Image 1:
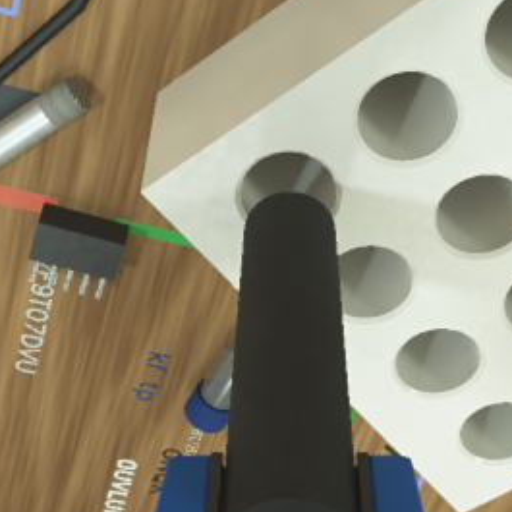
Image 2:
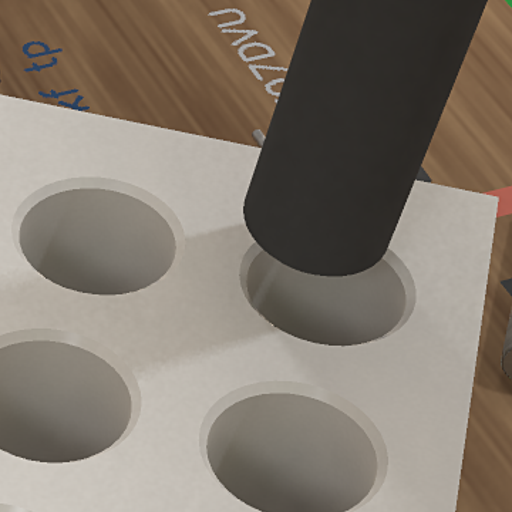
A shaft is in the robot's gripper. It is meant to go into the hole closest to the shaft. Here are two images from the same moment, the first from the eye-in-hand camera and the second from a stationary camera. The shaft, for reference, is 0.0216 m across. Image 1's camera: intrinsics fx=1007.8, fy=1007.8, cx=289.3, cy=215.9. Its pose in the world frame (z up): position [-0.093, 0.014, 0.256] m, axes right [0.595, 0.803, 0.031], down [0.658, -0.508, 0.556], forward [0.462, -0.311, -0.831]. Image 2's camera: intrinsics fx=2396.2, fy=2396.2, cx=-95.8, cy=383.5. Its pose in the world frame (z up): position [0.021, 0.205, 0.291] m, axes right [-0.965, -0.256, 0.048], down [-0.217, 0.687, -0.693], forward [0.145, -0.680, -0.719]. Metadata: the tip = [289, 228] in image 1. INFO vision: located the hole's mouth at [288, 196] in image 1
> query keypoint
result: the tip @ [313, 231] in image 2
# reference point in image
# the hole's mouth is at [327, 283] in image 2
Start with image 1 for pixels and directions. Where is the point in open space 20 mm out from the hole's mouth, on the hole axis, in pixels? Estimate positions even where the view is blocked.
[291, 244]
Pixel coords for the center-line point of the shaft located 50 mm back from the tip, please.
[289, 354]
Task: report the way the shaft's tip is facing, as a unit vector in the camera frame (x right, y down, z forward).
[0.00, -0.48, 0.88]
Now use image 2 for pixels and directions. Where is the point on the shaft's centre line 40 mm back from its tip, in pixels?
[390, 21]
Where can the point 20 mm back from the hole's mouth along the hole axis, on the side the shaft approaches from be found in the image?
[352, 180]
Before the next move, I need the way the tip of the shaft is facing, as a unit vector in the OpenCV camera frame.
[-0.13, 0.65, 0.75]
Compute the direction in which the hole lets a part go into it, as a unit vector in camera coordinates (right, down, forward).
[-0.05, 0.69, 0.72]
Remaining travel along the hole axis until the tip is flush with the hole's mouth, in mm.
6.9 mm
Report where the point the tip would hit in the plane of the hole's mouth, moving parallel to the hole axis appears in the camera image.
[305, 266]
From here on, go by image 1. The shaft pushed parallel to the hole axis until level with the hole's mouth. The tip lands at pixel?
[288, 212]
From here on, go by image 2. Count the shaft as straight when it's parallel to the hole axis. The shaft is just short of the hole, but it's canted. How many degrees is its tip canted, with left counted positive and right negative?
+5.3°
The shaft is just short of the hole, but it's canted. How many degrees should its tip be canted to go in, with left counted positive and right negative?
-5.3°
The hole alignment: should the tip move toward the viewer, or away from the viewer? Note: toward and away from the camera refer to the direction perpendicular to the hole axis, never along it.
Toward
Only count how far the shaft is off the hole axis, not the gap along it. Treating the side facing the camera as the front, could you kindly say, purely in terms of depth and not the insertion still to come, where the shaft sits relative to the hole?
Behind it
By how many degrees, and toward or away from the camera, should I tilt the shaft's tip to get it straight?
1.6 degrees, toward the camera.
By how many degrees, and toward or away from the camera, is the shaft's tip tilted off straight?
1.6 degrees, away from the camera.
